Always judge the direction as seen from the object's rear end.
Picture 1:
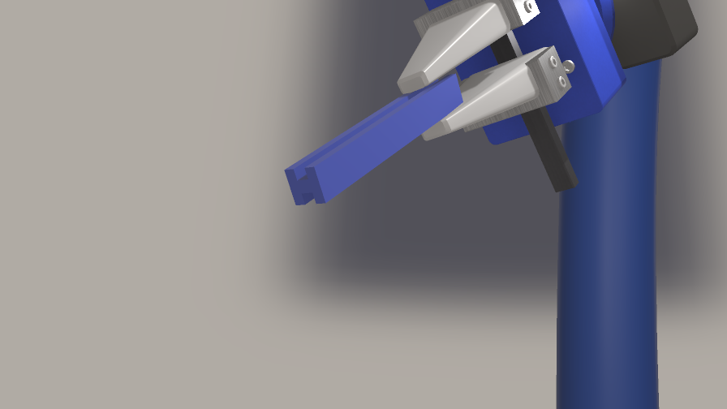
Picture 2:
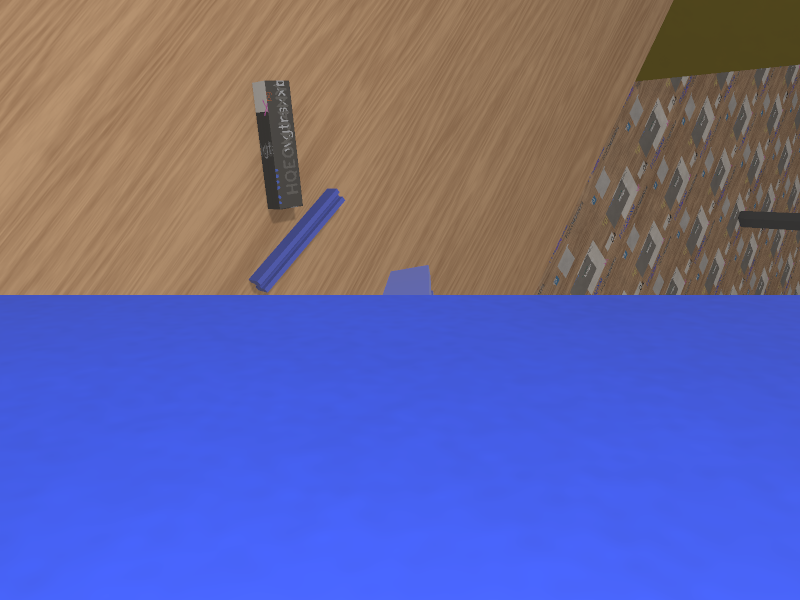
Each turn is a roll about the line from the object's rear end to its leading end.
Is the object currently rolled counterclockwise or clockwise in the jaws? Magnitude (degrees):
10.2° counterclockwise

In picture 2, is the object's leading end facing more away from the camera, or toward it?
away
